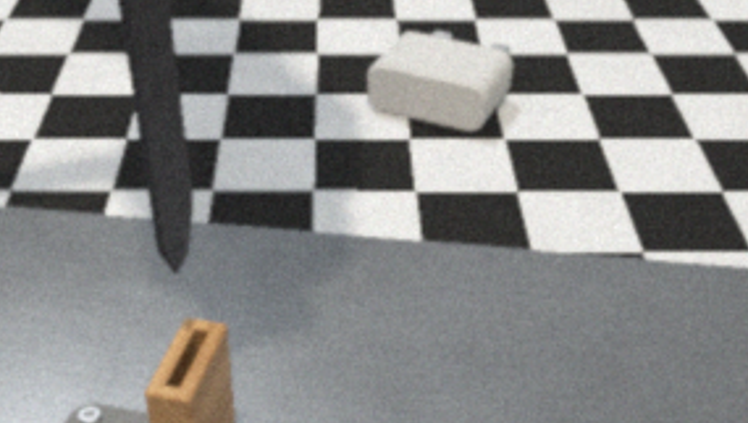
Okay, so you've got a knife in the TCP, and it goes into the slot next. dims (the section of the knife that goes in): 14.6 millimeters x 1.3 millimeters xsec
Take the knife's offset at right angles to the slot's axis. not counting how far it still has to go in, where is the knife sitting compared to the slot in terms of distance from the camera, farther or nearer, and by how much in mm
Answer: farther, 4.0 mm

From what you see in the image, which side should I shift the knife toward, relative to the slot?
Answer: The left

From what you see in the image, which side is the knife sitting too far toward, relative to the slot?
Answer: The right
